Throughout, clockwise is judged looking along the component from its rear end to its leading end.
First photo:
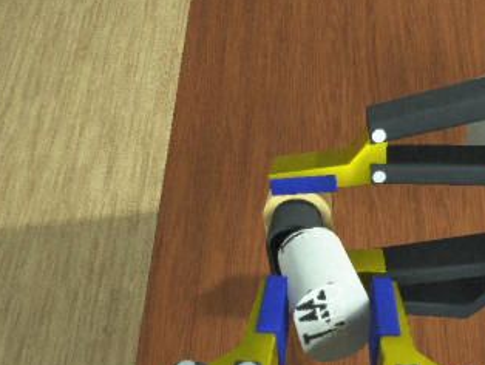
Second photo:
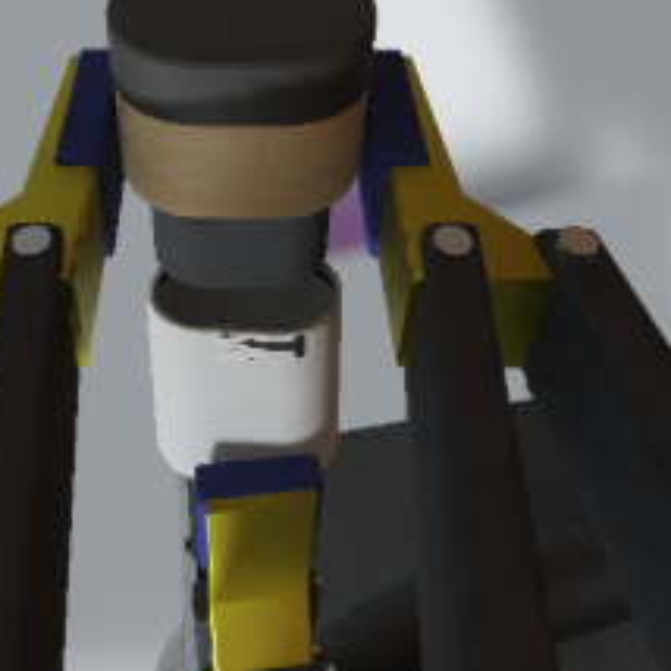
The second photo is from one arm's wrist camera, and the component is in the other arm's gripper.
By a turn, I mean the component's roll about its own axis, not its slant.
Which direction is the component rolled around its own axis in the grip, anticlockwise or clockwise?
anticlockwise
